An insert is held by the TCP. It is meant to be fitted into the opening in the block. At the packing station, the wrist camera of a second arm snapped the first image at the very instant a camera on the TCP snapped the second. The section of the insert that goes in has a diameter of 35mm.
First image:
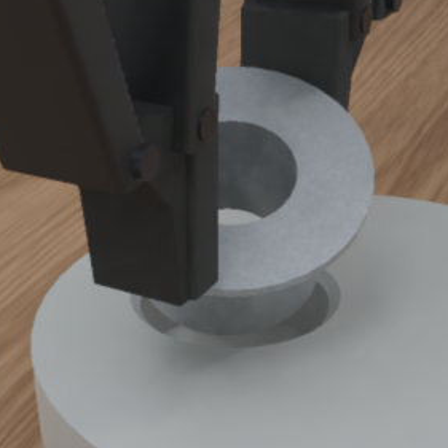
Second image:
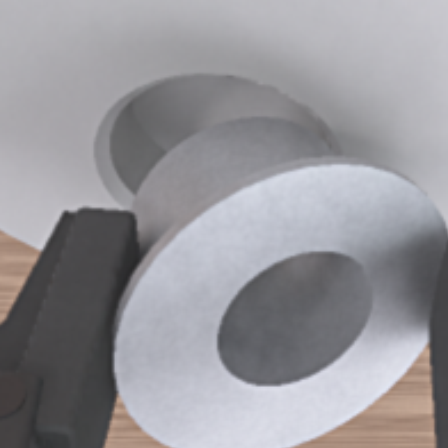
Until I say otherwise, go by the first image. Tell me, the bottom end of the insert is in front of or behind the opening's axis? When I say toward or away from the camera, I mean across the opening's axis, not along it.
in front

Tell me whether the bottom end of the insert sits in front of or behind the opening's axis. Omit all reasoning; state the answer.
in front

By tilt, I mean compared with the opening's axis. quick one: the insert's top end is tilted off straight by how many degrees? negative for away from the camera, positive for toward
+28°
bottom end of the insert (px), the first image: [227, 256]
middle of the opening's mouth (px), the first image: [234, 292]
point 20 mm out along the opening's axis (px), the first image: [235, 198]
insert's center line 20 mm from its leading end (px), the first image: [230, 189]
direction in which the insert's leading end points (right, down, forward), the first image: [0.06, 0.44, 0.89]
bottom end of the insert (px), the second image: [240, 216]
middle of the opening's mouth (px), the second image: [220, 169]
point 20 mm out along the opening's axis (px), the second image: [201, 268]
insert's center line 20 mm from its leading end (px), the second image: [285, 298]
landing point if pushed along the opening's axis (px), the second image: [248, 168]
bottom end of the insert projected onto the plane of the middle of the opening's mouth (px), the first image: [227, 303]

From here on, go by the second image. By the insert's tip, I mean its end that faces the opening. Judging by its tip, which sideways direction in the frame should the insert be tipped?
Right

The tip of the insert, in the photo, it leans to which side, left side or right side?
left
